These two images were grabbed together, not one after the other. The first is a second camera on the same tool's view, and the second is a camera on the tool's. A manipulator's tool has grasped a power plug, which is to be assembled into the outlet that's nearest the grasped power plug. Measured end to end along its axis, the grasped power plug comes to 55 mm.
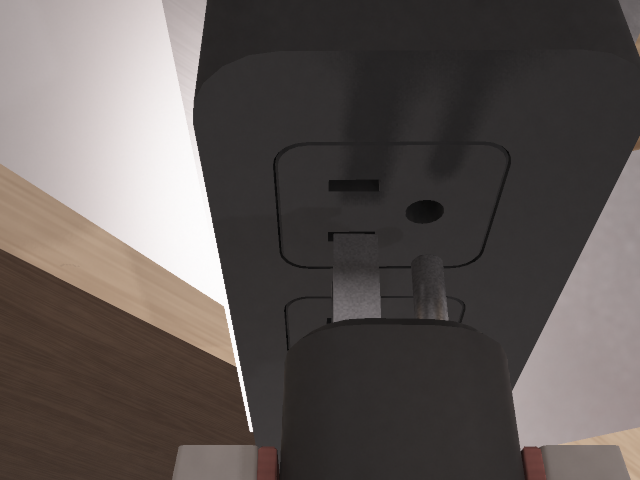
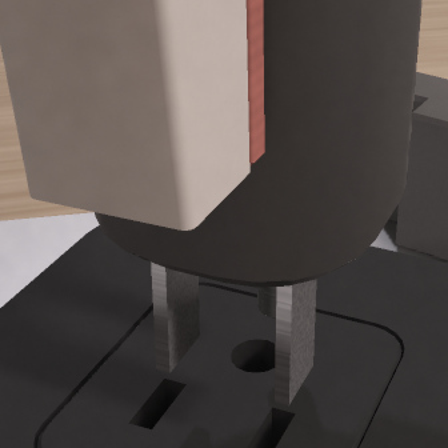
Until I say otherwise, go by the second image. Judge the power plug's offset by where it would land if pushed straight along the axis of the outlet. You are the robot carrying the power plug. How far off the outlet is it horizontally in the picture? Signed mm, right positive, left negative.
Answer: +2 mm
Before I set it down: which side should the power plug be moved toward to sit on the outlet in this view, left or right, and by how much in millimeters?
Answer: Left, 2 millimeters
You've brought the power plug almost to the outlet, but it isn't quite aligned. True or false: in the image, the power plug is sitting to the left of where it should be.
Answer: False
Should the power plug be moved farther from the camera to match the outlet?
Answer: Yes
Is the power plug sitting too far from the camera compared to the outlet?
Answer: No
